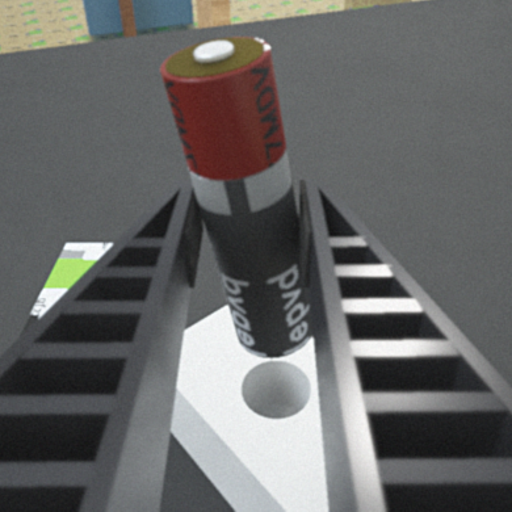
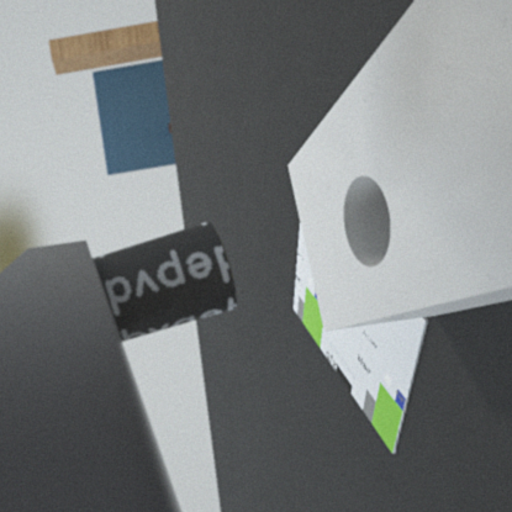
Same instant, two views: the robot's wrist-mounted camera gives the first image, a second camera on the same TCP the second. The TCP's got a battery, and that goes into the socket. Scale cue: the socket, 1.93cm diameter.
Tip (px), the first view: [276, 327]
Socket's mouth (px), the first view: [276, 388]
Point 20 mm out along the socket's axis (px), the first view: [276, 337]
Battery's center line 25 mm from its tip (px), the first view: [257, 243]
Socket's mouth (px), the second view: [365, 221]
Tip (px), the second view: [222, 264]
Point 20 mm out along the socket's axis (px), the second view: [269, 236]
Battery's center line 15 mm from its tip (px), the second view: [150, 286]
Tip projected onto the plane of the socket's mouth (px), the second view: [385, 240]
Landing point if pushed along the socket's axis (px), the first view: [275, 414]
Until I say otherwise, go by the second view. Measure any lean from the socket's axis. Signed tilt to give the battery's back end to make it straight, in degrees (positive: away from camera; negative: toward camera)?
-3°
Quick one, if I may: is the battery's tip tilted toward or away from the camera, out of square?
Toward
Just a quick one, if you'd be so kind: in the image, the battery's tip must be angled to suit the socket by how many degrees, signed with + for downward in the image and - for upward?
+9°
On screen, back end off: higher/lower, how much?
Lower, 9°
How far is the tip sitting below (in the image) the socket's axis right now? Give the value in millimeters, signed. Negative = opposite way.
4.3
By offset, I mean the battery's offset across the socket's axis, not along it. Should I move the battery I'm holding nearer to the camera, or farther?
I should move it farther.
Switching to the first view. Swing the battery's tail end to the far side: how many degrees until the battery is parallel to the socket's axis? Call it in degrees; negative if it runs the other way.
1
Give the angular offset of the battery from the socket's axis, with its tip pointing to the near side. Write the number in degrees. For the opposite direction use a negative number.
-1
